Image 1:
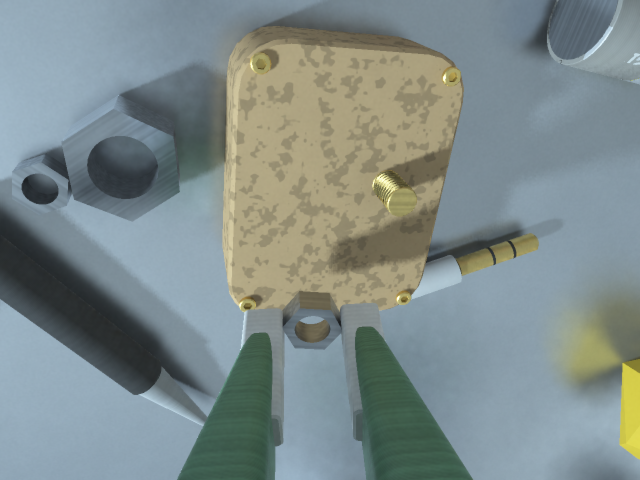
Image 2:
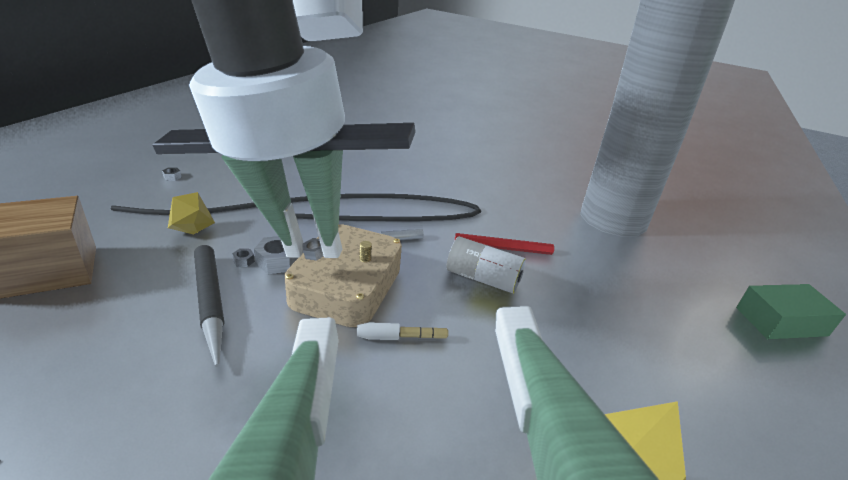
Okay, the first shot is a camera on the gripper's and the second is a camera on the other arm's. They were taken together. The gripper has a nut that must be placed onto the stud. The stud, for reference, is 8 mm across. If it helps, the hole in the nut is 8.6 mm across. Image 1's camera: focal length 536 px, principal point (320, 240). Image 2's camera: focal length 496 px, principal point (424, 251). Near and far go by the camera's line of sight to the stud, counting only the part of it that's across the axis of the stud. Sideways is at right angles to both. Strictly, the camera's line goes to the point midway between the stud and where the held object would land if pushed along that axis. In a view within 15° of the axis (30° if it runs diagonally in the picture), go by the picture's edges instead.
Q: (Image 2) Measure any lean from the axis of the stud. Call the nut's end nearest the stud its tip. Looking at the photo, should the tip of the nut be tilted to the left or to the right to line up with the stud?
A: To the left.

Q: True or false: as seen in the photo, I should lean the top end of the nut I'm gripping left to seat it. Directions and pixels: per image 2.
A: False

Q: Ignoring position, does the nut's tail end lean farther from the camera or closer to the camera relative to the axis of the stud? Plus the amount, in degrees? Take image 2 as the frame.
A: Closer, 0.5°

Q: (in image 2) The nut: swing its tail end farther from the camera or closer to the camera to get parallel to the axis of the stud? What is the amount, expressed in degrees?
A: Farther, 0.5°

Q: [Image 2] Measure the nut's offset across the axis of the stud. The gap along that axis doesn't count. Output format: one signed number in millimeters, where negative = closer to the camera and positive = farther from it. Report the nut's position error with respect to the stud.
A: -16.9
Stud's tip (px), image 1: (402, 202)
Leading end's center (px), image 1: (311, 311)
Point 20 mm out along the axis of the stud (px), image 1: (436, 242)
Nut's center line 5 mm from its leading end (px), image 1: (312, 324)
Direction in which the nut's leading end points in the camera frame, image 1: [-0.05, -0.55, 0.84]
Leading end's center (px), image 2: (316, 253)
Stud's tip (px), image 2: (365, 243)
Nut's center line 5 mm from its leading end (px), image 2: (314, 247)
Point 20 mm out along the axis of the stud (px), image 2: (366, 217)
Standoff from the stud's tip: 0.42 cm
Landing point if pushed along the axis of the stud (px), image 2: (316, 259)
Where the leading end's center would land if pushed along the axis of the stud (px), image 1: (308, 301)

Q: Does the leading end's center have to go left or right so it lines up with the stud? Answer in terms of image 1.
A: Right

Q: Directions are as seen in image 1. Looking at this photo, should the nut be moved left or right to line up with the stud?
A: It should be moved right.

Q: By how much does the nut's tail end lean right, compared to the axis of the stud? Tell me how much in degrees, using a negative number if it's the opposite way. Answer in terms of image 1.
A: -10.9

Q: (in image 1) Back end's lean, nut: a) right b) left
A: b
